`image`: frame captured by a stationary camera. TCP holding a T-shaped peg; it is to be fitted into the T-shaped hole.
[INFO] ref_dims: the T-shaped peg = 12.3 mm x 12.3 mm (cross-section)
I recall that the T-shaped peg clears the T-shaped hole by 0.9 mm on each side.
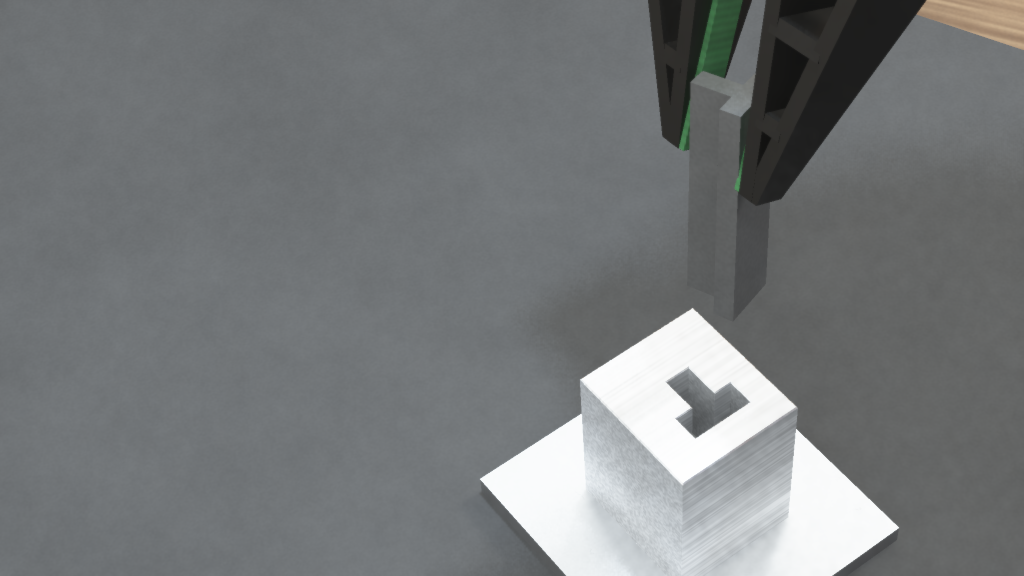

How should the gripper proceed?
Tilt the T-shaped peg's upper end 9 deg closer to the camera, pivoting on its tip. Twist it 20 deg clockwise, as seen from its upper end. Shift the T-shaped peg 3.4 mm left and 3.2 mm closer to the camera. Then push it straight in.
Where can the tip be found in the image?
(720, 291)
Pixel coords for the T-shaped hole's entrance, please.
(700, 396)
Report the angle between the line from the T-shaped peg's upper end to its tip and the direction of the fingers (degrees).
14 deg
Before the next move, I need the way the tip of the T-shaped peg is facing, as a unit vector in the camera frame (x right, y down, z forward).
[0.04, 0.75, 0.66]
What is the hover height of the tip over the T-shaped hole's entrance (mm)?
29.3 mm
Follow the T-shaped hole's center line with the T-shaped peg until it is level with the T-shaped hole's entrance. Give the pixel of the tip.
(717, 384)
